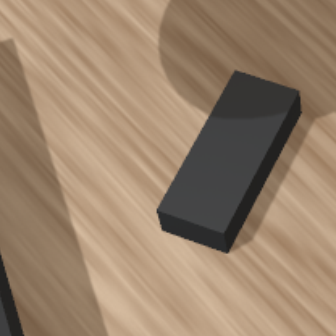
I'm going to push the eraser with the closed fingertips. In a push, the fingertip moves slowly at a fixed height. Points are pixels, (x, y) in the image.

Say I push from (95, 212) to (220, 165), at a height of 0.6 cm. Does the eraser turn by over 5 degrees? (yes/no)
yes
